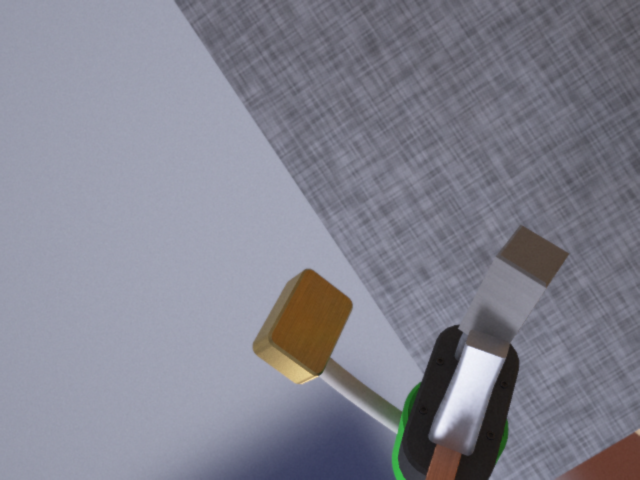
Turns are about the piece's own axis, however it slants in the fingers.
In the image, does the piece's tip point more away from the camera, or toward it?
toward
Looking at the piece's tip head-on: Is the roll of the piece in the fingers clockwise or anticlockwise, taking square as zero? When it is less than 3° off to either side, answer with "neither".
clockwise
